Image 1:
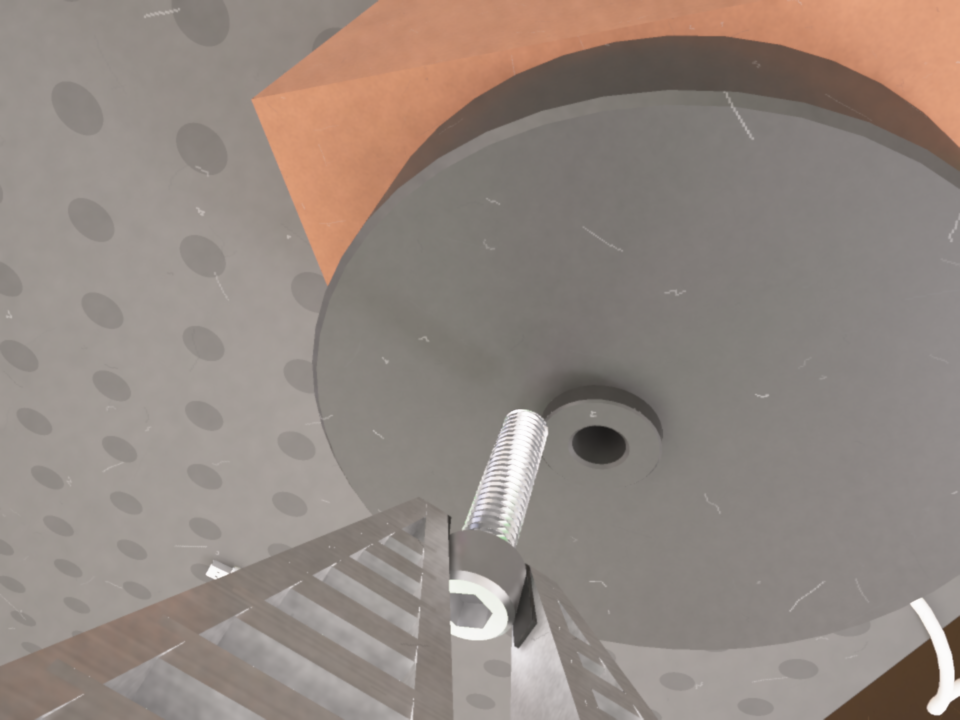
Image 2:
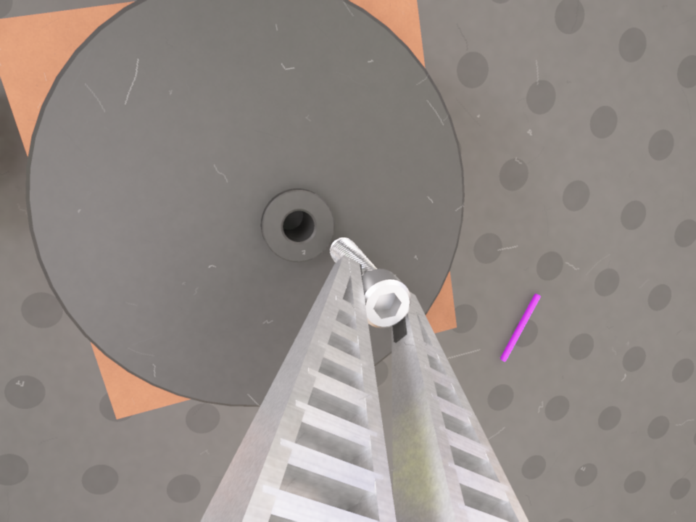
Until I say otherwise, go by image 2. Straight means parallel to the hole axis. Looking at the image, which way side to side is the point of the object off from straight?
Left

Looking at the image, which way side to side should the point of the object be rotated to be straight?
Right

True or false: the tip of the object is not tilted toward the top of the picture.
False

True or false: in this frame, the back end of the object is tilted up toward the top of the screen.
False

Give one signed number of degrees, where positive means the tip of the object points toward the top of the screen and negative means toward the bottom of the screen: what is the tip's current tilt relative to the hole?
7

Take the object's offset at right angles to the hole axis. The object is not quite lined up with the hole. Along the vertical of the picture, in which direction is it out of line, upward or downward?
Downward

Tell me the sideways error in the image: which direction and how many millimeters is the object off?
Right, 12.4 mm

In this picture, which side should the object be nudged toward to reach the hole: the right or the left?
It should be nudged toward the left.
